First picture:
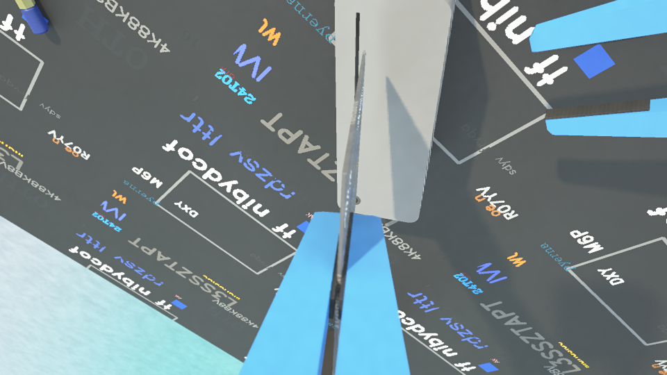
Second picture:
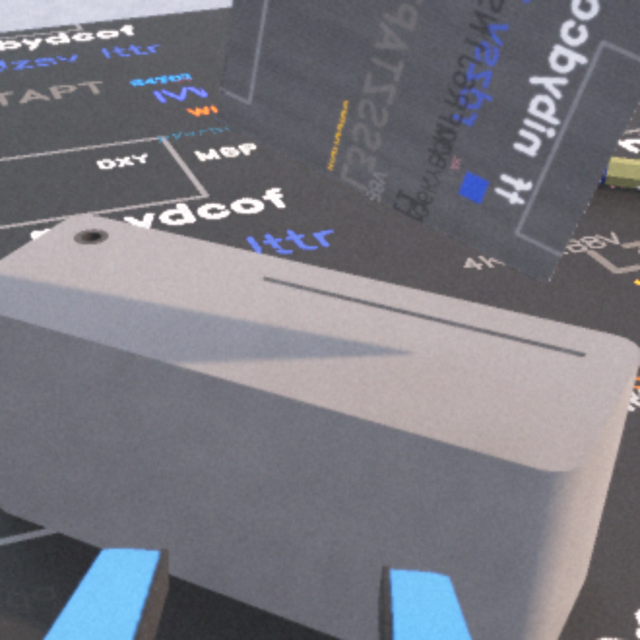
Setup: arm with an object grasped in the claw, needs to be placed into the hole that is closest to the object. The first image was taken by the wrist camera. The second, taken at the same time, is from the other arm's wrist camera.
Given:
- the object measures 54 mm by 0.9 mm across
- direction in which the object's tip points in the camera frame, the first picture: [0.09, -0.50, 0.86]
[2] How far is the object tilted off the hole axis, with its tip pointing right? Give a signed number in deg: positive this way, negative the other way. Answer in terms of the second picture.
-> -12
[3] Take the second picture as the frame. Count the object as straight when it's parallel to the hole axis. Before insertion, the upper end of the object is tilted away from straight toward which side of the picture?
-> Right
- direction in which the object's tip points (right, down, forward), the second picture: [-0.15, 0.56, 0.82]
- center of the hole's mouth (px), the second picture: (413, 314)
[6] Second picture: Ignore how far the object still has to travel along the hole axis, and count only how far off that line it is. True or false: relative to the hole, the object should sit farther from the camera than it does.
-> True
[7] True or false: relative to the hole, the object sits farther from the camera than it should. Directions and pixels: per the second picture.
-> False
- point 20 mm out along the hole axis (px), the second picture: (424, 190)
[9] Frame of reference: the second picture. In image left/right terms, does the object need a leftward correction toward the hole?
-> No
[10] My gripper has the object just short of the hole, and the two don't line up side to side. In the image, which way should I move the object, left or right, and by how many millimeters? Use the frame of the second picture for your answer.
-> Right, 7 mm
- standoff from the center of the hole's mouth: 20 mm
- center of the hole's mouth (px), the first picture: (356, 83)
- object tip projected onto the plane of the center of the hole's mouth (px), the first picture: (371, 96)
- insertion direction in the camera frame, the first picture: [0.25, -0.70, 0.67]
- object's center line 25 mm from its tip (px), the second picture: (426, 36)
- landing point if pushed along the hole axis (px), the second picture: (370, 323)
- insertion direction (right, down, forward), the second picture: [0.02, 0.77, 0.64]
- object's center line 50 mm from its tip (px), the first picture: (350, 202)
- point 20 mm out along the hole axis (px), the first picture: (343, 115)
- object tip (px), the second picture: (377, 199)
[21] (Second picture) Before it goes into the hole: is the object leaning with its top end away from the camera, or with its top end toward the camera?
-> toward
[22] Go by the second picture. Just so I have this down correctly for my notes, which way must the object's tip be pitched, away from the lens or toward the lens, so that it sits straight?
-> Toward
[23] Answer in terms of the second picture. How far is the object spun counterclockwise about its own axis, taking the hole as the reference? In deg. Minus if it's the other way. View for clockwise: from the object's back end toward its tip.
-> 0
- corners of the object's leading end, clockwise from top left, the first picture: (362, 54), (365, 54), (356, 193), (354, 192)
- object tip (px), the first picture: (359, 128)
